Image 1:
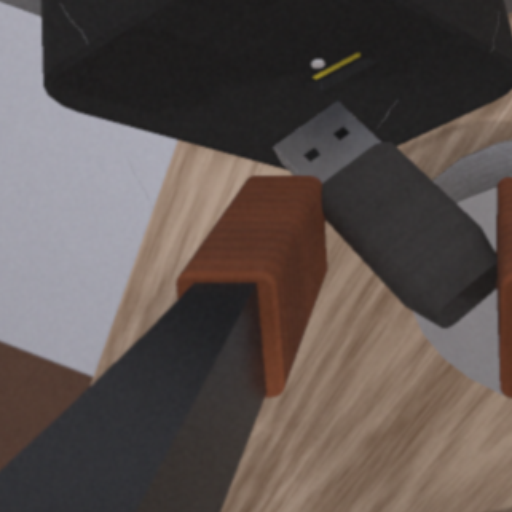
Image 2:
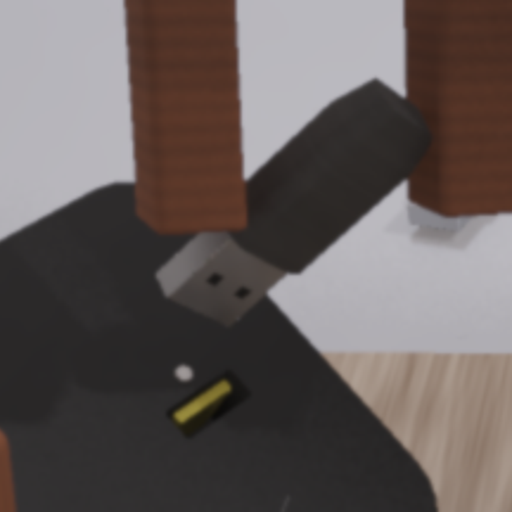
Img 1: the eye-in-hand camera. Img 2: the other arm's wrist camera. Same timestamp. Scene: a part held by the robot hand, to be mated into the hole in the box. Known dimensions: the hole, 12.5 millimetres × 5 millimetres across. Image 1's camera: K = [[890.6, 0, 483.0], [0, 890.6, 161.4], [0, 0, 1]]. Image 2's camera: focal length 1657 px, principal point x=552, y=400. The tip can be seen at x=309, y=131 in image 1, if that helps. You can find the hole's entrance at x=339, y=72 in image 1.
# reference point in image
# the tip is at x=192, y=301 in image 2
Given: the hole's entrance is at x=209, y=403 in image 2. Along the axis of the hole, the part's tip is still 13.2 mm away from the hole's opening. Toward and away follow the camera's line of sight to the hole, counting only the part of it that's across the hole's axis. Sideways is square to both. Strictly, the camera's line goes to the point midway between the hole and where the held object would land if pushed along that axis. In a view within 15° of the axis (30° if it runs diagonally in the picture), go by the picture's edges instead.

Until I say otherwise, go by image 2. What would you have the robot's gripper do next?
Tilt the part's tail end 13° left and 31° closer to the camera, pivoting on its tip. Turn it 32° counterclockwise, as seen from its tail end. Move the part 9.1 mm right and 3.0 mm closer to the camera. Then guide it straight in.
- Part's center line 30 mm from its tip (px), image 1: x=433, y=257
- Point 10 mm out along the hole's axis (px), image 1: x=348, y=126
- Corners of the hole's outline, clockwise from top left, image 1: x=301, y=83, x=358, y=52, x=378, y=61, x=321, y=91
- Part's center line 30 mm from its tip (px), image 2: x=359, y=150
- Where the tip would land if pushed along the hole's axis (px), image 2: x=161, y=350
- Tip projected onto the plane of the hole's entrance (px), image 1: x=298, y=54

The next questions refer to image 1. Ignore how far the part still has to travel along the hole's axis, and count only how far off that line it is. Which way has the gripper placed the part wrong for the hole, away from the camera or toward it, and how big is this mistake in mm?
Toward the camera, 7.5 mm.

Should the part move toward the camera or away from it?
away
